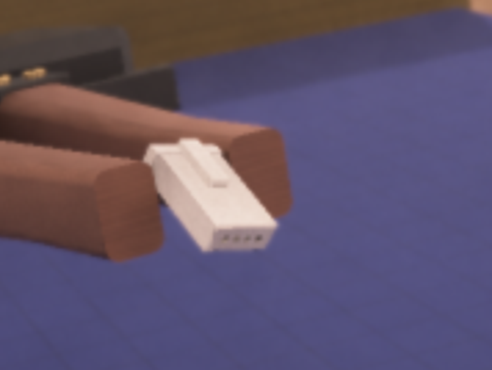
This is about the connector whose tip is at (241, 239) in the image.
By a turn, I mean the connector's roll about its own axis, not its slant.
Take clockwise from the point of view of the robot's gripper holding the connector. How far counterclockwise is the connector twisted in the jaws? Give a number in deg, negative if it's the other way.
16.8
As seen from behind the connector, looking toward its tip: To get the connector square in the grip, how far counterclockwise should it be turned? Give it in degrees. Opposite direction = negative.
-16.8
